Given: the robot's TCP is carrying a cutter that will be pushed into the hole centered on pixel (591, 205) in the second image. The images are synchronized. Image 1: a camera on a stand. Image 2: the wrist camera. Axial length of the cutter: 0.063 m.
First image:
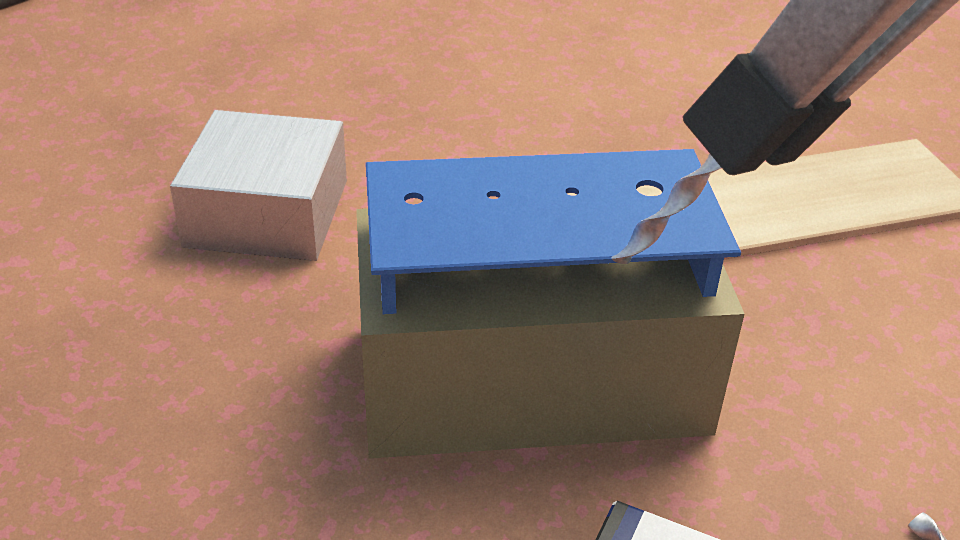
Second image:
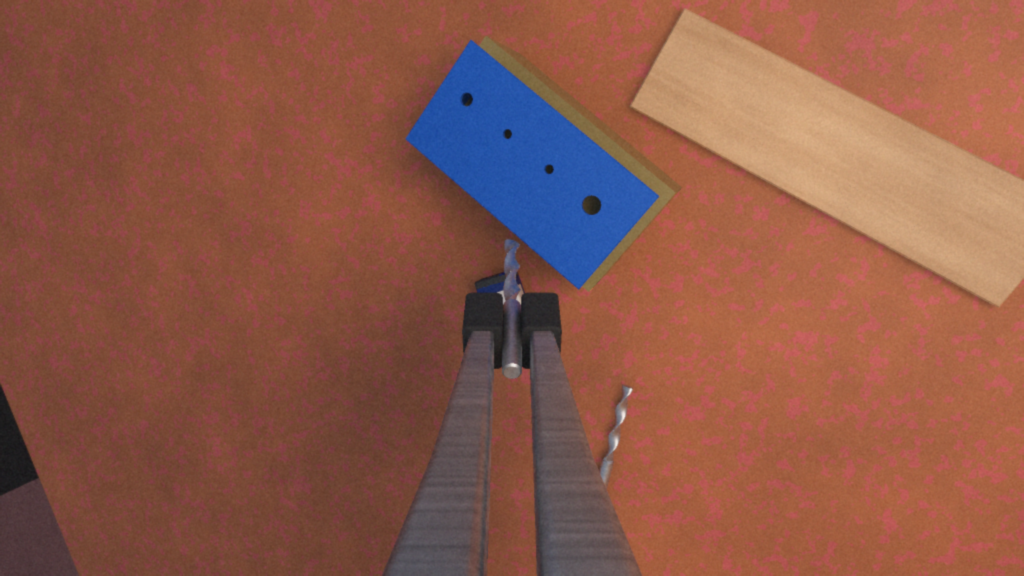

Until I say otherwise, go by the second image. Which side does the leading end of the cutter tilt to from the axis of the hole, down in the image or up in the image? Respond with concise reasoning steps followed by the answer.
Leading end at (512, 243)
50 mm back along its center line: (512, 339)
If it were straight, that would be at (452, 267)
The difference has a component of 89.9 px down in the image
At about 3.8 px/mm, that's 89.9 / 3.8 = 23.7 mm
Its tail end leans asin(23.7 / 50) = 28° that way, so its leading end points up in the image
Final answer: up

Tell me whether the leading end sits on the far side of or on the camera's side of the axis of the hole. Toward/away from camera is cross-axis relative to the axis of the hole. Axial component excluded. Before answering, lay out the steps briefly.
The second image: leading end at (512, 243), hole at (591, 205)
The first image: leading end at (620, 259), hole at (649, 188)
Let g be the gap along the axis, d the offset away from the second image's camera, and s the offset downward in the second image
s ≈ 2.0 mm
In the second image it looks 28.6 mm out along the axis: 0.2 g + 0.98 d - 0.02 s = 28.6
In the first image it looks -15.5 mm out along the axis: 0.82 g - 0.56 d - 0.11 s = -15.5
Solving: g = 1.2 mm, d = 29.0 mm
Final answer: far side

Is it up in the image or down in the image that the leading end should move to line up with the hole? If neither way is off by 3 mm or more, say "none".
none

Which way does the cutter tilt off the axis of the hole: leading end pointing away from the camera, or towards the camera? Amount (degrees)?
7 deg away

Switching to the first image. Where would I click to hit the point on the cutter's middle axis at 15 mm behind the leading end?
(664, 213)

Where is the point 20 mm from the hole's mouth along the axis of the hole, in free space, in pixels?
(661, 112)

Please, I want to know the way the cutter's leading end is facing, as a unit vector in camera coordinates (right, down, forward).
[-0.50, 0.61, 0.62]

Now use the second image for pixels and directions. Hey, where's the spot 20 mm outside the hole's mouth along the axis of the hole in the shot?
(578, 210)

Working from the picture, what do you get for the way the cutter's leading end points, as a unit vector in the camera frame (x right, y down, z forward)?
[0.00, -0.57, 0.82]

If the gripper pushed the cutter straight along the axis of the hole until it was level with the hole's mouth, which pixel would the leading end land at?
(513, 242)

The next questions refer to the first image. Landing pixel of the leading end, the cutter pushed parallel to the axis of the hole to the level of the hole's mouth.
(620, 264)
